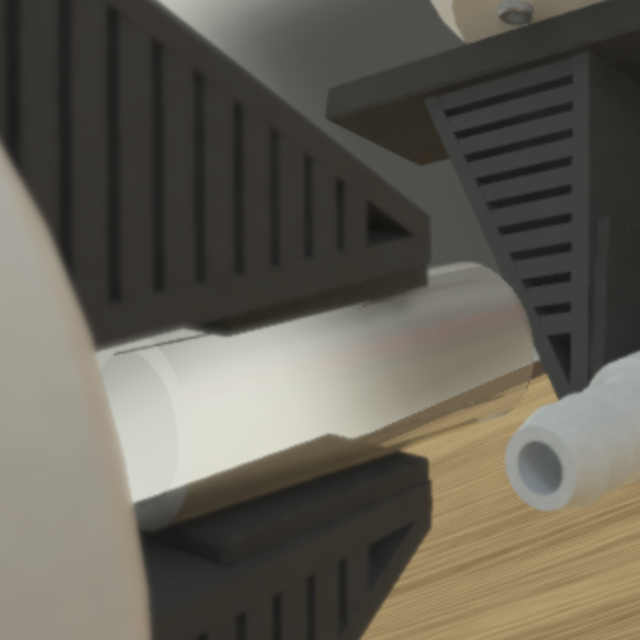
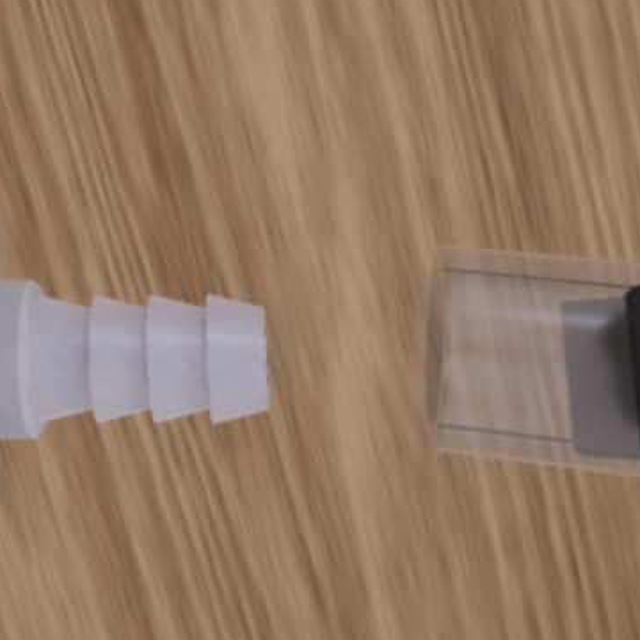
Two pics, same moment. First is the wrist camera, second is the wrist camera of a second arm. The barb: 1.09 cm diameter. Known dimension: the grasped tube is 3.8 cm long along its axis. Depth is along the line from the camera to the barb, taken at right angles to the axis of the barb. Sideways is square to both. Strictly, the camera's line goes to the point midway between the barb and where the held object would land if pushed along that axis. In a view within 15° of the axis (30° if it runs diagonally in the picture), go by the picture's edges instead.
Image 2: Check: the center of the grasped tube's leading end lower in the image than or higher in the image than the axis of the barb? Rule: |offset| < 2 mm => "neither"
neither
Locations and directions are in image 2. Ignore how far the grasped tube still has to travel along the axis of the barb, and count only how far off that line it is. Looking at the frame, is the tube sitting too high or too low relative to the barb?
Too high
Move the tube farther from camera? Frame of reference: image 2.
Yes
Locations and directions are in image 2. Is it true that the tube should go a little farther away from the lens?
Yes
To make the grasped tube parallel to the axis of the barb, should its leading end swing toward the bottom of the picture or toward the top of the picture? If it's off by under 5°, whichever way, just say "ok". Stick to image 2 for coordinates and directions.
Down
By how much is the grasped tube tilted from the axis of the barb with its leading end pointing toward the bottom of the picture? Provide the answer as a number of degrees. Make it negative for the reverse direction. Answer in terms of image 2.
-7
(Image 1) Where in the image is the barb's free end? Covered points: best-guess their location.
(539, 468)
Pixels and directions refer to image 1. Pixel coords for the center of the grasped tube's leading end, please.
(475, 340)
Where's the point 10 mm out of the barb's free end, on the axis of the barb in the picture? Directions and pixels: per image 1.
(483, 495)
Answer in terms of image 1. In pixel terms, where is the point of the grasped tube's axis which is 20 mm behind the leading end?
(314, 381)
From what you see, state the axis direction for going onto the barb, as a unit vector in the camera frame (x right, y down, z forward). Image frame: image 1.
[0.62, -0.01, 0.79]
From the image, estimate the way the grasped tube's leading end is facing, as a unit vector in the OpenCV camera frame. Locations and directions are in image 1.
[0.70, -0.01, 0.71]
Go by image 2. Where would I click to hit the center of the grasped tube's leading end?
(433, 345)
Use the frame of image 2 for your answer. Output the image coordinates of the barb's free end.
(265, 358)
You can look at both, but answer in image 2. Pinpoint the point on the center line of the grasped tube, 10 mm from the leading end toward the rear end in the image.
(582, 361)
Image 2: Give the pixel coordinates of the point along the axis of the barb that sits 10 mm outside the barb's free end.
(386, 358)
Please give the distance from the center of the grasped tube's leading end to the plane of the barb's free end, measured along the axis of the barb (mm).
12.2
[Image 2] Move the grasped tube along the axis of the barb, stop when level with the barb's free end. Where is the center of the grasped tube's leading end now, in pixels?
(262, 346)
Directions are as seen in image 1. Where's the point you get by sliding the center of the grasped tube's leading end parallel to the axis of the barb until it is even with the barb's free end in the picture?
(545, 317)
